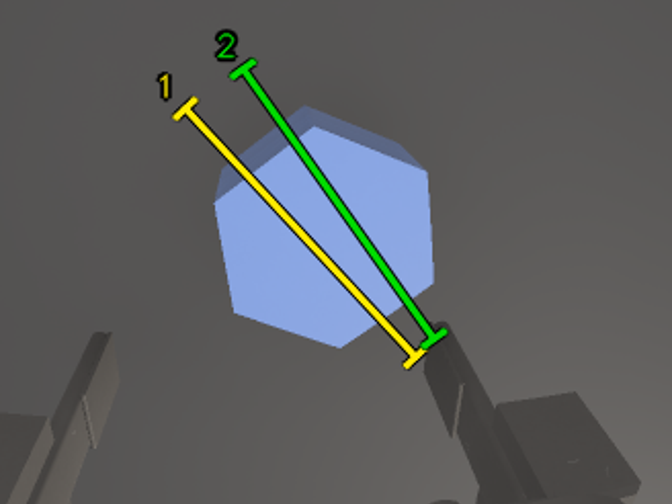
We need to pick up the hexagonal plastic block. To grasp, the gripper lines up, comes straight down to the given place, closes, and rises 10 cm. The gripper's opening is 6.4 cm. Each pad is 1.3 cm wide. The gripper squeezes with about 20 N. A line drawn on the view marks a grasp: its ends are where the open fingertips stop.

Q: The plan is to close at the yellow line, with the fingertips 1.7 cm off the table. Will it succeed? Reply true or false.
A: true
